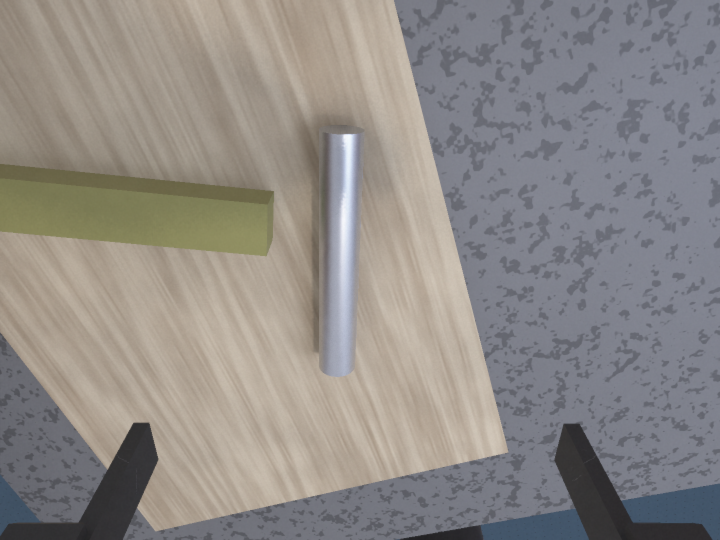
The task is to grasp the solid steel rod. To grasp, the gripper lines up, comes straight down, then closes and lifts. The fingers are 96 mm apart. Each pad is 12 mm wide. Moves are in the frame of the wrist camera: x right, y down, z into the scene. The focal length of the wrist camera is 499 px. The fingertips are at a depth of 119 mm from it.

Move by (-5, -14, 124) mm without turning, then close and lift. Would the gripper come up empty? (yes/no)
no

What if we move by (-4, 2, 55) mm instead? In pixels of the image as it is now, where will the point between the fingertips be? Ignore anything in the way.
(347, 391)

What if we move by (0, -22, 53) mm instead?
(357, 322)
